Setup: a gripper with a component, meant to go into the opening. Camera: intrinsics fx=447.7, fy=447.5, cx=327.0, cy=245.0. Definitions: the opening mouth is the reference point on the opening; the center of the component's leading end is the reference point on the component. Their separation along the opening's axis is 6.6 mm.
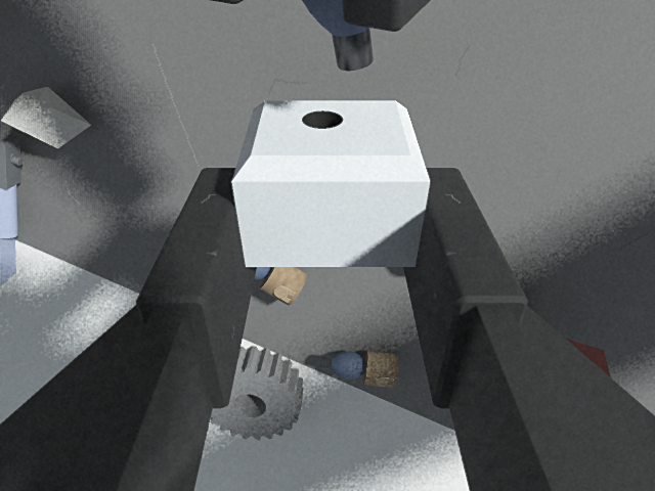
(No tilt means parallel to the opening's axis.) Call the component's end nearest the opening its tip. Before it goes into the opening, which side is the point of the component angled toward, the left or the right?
It's angled toward the right.
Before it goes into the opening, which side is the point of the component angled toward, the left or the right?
It's angled toward the right.
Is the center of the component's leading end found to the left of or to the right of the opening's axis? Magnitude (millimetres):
5 mm right
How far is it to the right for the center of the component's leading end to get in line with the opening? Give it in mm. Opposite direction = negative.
-5
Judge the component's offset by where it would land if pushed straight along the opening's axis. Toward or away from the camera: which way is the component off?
Away from the camera
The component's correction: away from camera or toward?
Toward the camera.
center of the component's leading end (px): (355, 63)
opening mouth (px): (322, 119)
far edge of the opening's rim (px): (323, 110)
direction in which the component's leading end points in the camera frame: [0.19, 0.73, 0.66]
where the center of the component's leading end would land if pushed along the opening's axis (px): (353, 106)
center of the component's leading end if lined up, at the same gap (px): (322, 74)
